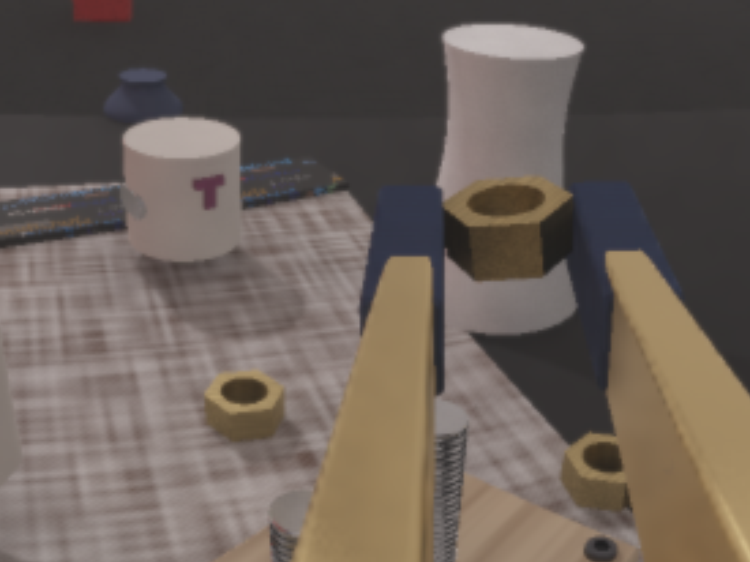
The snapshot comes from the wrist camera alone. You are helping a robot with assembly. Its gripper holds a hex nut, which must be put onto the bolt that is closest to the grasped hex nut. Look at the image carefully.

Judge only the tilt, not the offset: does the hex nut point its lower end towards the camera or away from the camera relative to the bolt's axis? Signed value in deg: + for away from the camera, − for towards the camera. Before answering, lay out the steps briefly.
If it were straight, the hex nut would be seen about 64° from end-on
It's seen about 63° from end-on
Its upper end leans 64 - 63 = 1° towards the camera, so its lower end points away from the camera
So: 1
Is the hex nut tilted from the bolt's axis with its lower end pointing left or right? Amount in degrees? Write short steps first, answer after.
Lower end at (511, 254)
10 mm back along its center line: (505, 190)
If it were straight, that would be at (517, 189)
The difference has a component of 12.2 px left
At about 7.26 px/mm, that's 12.2 / 7.26 = 1.7 mm
Its upper end leans asin(1.7 / 10) = 10° that way, so its lower end points right
So: Right, 10°
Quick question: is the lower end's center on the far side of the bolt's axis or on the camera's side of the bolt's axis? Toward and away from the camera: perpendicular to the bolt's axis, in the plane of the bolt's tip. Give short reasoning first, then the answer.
Lower end at (511, 254), bolt at (437, 416)
Gap along the axis ≈ 28.4 mm
Pushed straight on, it lands at (494, 414)
Its miss has a component of 7.3 px away from the camera
Scale that way ≈ 3.76 px/mm
Offset = 7.3 / 3.76 = 1.9 mm
So: Far side
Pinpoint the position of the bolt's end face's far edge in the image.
(439, 399)
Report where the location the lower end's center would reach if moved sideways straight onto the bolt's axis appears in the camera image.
(449, 255)
